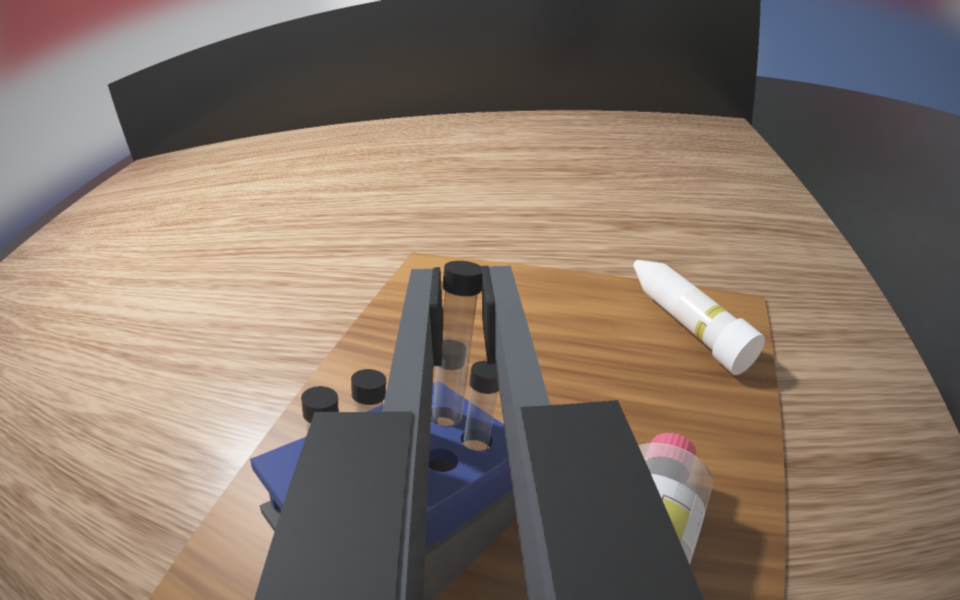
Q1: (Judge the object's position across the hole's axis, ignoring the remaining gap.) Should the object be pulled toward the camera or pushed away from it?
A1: pulled

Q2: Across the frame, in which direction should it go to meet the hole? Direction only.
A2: left

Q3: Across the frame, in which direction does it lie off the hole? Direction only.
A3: right

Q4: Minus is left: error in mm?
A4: 0.6 mm
